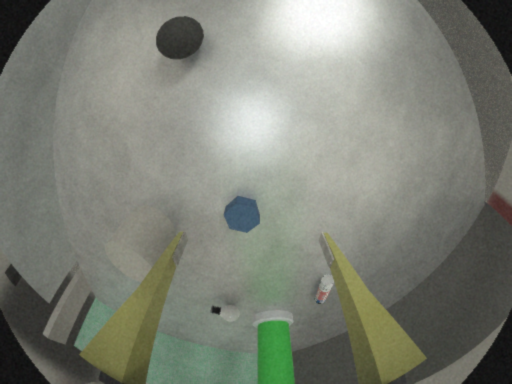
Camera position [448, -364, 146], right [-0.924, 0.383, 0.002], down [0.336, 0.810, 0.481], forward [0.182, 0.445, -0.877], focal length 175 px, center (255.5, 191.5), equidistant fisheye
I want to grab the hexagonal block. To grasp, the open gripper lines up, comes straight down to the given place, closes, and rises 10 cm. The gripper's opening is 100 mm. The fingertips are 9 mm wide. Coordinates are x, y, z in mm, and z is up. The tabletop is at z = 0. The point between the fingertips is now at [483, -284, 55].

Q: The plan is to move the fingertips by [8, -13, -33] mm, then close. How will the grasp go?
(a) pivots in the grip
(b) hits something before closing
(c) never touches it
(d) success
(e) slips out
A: c
